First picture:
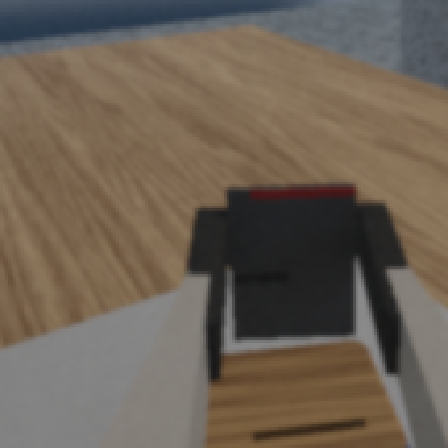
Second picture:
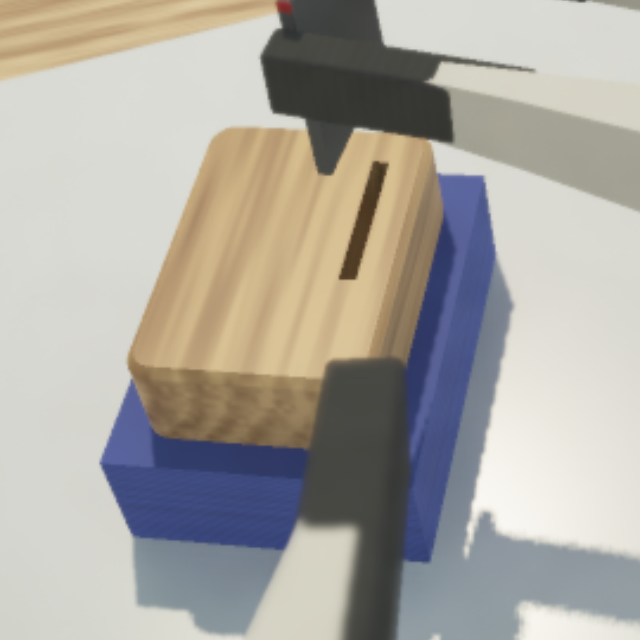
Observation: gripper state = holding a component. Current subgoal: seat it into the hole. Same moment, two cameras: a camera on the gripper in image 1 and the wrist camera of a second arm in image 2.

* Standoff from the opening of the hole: 25.9 mm
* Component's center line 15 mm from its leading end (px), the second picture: [336, 39]
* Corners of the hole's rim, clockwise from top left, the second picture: [372, 161], [389, 162], [356, 280], [338, 279]
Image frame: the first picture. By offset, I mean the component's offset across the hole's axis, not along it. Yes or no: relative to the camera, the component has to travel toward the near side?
No
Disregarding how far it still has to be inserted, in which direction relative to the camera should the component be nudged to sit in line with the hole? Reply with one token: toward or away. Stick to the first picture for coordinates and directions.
away
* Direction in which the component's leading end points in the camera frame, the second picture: [0.09, 0.71, 0.69]
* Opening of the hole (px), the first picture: [309, 429]
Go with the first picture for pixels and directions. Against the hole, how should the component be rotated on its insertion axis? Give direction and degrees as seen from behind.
Anticlockwise 7°
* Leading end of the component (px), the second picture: [353, 116]
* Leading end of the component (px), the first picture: [294, 336]
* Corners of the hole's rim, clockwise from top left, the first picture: [251, 432], [364, 418], [367, 427], [253, 441]
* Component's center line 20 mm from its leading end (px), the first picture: [292, 245]
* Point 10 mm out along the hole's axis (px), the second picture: [354, 174]
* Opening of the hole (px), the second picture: [364, 218]
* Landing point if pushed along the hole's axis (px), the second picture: [380, 235]
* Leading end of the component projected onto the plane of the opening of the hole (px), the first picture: [297, 442]
